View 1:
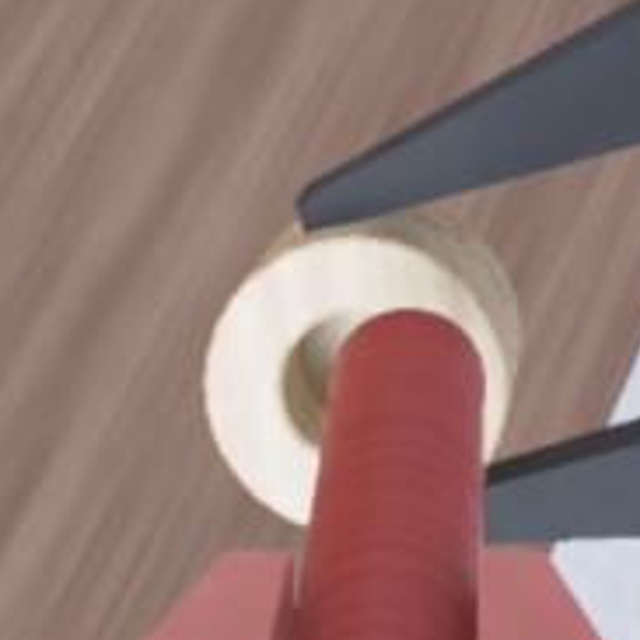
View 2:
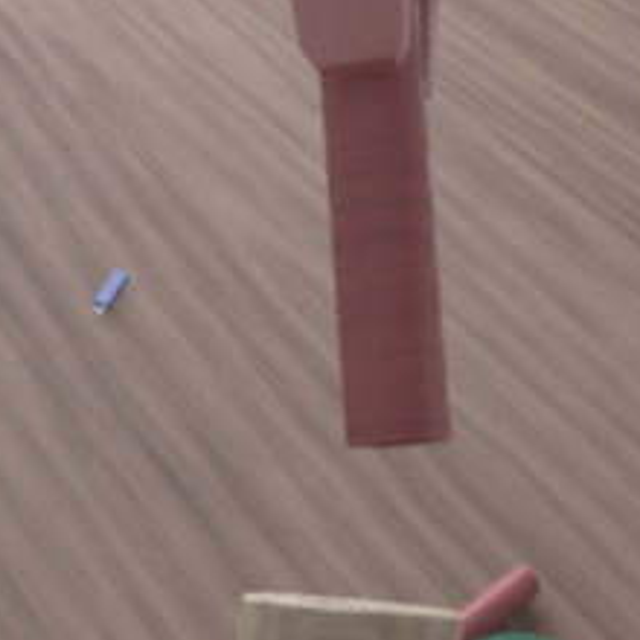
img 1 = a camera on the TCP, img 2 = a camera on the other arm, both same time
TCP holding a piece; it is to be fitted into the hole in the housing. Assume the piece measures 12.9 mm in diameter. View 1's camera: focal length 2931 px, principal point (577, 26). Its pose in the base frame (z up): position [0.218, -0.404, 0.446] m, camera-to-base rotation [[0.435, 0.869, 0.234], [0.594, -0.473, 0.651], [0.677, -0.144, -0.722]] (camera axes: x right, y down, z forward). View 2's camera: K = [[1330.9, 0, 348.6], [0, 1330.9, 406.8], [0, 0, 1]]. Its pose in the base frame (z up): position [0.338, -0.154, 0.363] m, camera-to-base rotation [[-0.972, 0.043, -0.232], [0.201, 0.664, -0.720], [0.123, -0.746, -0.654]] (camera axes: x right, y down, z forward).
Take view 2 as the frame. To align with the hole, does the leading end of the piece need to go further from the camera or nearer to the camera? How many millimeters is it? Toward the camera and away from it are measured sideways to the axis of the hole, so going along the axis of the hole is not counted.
further, 7.5 mm

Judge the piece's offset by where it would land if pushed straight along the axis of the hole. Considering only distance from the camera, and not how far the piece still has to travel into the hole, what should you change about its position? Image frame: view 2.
Move it farther from the camera
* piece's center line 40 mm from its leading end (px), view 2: (374, 121)
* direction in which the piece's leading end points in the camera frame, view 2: [0.07, 0.99, -0.09]
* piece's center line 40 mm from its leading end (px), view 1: (389, 591)

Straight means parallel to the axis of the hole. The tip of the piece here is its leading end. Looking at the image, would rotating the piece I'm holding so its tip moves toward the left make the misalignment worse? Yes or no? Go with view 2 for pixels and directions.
No
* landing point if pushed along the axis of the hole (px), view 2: (384, 609)
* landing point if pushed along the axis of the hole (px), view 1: (428, 329)
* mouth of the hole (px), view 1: (356, 387)
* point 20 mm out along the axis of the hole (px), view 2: (366, 445)
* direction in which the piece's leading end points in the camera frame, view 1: [-0.02, -0.26, 0.97]
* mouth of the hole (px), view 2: (352, 603)
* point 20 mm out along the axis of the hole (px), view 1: (330, 442)
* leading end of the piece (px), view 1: (408, 379)

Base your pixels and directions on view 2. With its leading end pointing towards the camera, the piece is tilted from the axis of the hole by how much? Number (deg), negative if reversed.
-1.2

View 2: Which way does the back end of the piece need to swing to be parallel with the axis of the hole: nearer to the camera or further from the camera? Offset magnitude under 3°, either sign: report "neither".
neither
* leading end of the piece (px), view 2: (399, 443)

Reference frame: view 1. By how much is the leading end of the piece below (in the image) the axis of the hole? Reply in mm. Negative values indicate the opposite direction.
-5.4

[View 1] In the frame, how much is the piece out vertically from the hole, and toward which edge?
5.4 mm, toward the top edge

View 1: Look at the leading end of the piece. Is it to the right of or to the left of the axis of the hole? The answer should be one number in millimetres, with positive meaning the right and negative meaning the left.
+6.6

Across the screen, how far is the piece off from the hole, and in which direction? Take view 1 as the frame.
6.6 mm to the right
